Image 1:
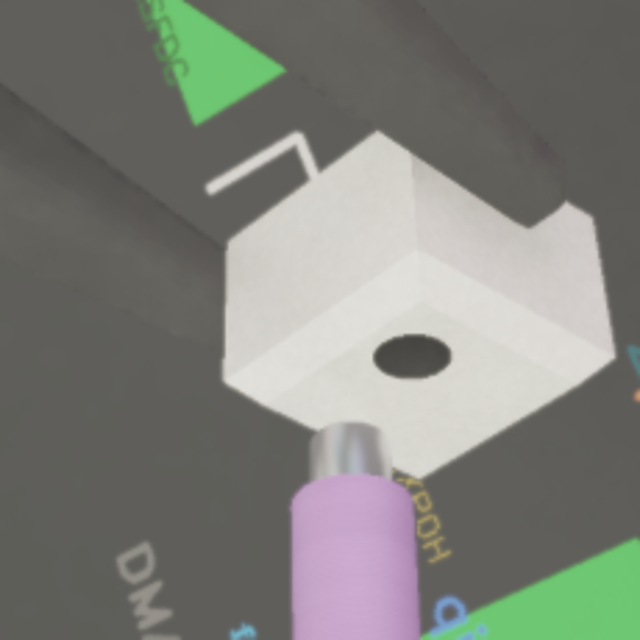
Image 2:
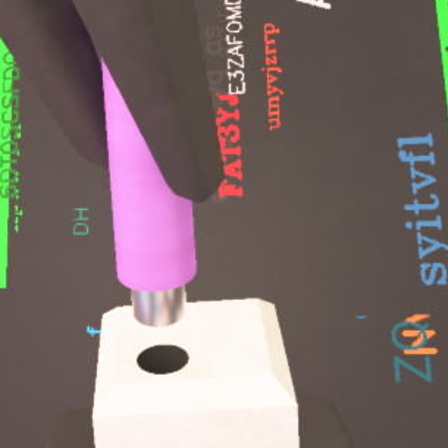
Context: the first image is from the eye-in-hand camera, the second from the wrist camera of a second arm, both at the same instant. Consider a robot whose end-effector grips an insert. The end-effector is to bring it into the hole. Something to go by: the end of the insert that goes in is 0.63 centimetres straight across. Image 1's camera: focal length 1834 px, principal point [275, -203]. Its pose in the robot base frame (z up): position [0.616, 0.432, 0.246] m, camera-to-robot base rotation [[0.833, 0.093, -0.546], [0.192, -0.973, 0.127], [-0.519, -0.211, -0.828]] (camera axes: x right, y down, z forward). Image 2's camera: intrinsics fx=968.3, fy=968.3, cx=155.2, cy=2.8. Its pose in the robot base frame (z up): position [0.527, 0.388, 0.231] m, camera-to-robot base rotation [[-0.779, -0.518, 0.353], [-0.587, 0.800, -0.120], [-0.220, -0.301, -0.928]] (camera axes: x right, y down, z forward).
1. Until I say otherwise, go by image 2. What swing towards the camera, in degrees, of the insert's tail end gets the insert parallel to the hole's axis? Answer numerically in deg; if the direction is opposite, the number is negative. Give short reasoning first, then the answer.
If it were straight, the insert would be seen about 60° from end-on
It's seen about 60° from end-on
Its tail end leans 60 - 60 = 0°
Answer: 0
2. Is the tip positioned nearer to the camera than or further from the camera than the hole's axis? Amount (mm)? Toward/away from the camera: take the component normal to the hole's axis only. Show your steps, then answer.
Image 2: tip at [159, 313], hole at [162, 358]
Image 1: tip at [350, 442], hole at [412, 357]
Let g be the gap along the axis, d the offset away from image 2's camera, and s the offset to the right in image 2
s ≈ 0.0 mm
In image 2 it looks 5.0 mm out along the axis: 0.84 g + 0.54 d = 5.0
In image 1 it looks -5.2 mm across the axis (right is positive): 0.73 d - 0.69 s = -5.2
Solving: g = 10.5 mm, d = -7.1 mm
Answer: 7.1 mm nearer
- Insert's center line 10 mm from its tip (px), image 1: [354, 567]
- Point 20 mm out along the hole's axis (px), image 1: [427, 591]
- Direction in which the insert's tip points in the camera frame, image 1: [0.00, -0.63, 0.77]
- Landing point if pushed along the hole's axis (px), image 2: [165, 393]
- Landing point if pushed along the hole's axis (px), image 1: [346, 325]
